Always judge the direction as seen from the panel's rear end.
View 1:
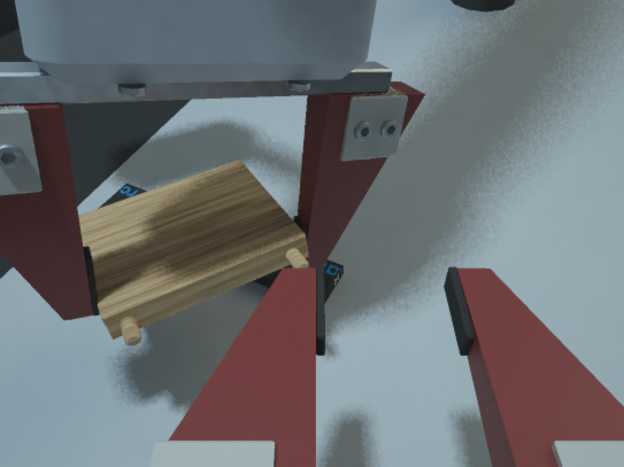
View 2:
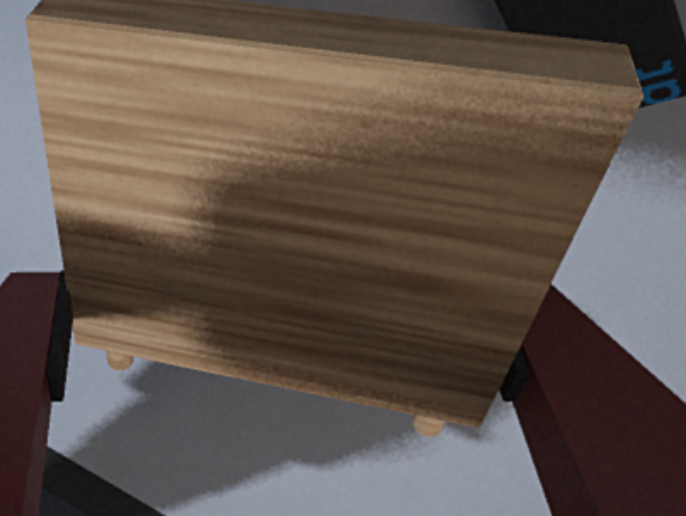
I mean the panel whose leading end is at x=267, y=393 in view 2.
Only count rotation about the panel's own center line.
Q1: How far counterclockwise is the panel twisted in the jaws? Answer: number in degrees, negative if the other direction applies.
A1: -14.7
